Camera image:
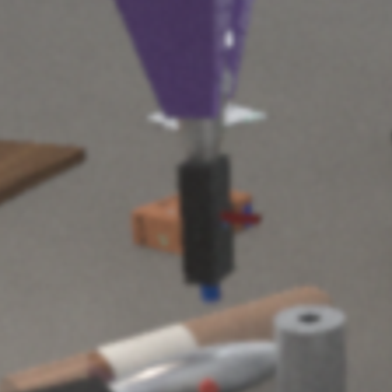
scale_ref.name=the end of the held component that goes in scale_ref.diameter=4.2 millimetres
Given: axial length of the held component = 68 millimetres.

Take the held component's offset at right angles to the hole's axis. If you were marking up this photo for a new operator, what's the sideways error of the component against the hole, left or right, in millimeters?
Left, 19.0 mm
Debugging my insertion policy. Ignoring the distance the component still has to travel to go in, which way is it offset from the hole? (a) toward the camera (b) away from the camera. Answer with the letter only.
b
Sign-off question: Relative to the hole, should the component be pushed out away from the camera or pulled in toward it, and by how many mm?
In toward the camera, 12.6 mm
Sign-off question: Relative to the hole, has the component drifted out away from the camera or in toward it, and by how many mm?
Out away from the camera, 12.6 mm
